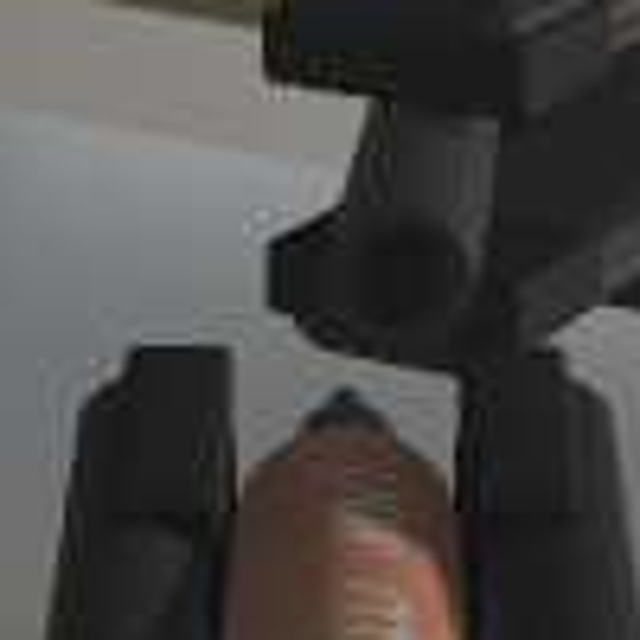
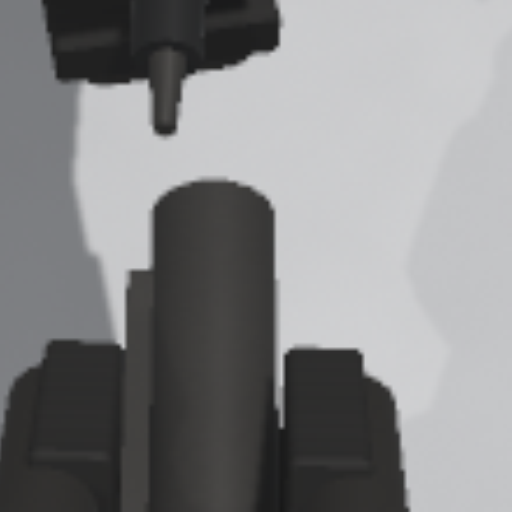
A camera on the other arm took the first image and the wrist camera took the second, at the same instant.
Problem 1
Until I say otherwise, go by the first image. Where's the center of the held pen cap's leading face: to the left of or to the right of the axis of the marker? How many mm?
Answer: 4.4 mm right
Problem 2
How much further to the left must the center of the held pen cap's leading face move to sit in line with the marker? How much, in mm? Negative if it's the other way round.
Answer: 4.4
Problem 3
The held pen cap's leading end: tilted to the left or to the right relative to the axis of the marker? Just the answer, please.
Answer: Left
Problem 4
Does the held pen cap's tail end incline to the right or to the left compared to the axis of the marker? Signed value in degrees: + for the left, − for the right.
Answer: -5
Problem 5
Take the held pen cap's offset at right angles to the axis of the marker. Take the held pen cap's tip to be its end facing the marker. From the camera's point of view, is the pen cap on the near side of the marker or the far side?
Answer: The near side.
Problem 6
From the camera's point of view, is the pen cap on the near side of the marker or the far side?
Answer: The near side.
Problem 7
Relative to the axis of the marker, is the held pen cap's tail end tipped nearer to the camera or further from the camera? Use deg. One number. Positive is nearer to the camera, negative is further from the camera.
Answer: 1
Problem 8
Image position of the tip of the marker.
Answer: (345, 401)
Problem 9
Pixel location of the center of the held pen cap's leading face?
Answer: (398, 277)
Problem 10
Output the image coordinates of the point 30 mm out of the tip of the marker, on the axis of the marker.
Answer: (345, 271)
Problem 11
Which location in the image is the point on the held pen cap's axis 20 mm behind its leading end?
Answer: (416, 197)
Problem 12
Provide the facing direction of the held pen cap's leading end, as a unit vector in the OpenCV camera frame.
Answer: [-0.09, 0.34, -0.94]
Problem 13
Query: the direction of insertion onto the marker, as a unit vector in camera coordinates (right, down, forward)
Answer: [0.00, 0.32, -0.95]
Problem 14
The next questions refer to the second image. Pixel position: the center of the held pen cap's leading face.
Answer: (213, 214)
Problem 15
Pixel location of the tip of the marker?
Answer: (164, 130)
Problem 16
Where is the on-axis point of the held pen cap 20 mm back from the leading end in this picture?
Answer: (212, 382)
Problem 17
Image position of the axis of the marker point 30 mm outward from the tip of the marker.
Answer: (153, 382)
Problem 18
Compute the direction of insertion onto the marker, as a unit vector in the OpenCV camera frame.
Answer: [0.03, -0.88, 0.48]
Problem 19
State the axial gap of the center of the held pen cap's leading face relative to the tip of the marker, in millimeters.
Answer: 12.8
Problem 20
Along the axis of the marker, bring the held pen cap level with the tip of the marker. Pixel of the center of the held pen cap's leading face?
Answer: (215, 109)
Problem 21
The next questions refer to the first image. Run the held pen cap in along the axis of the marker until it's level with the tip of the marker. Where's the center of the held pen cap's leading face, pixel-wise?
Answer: (402, 334)
